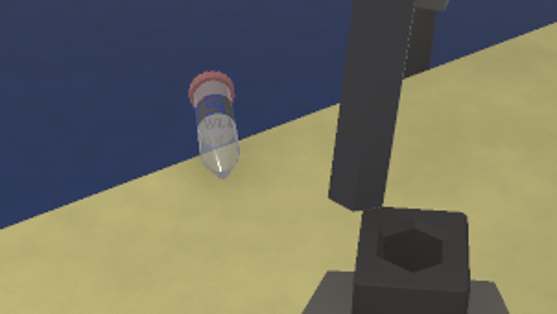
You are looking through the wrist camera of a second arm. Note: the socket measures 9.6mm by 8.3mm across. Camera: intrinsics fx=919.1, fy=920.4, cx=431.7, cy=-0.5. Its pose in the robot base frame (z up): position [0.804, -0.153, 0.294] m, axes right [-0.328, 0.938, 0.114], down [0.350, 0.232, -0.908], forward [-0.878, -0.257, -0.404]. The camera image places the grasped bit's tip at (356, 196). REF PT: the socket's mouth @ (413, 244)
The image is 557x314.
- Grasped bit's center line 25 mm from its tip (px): (378, 42)
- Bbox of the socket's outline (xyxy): [383, 224, 443, 266]
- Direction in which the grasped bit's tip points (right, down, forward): [-0.15, 0.92, 0.37]
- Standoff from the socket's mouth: 1.9 mm

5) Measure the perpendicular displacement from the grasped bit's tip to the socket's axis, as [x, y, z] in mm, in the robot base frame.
[4.4, 10.7, 0.4]

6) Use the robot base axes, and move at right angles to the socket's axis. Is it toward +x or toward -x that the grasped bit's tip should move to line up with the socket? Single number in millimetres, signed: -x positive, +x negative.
-4.4

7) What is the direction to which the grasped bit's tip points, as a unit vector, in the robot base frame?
[0.05, -0.02, -1.00]

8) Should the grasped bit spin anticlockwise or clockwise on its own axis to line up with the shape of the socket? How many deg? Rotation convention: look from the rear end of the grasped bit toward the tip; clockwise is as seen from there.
Anticlockwise, 3 degrees

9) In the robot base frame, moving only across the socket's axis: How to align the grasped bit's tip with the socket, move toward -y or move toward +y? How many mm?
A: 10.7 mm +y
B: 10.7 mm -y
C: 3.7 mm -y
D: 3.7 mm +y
A

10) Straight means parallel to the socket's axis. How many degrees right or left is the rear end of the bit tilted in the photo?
4° right.

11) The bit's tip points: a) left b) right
a

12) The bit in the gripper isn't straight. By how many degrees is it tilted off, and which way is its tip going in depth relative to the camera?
2°, tip toward the camera

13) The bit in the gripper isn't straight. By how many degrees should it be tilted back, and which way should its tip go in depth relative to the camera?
2°, tip away from the camera

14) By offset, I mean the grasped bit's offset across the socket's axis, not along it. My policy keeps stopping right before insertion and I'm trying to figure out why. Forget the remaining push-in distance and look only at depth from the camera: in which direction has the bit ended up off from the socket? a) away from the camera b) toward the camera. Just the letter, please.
a

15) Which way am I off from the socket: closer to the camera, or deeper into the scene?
Deeper into the scene.
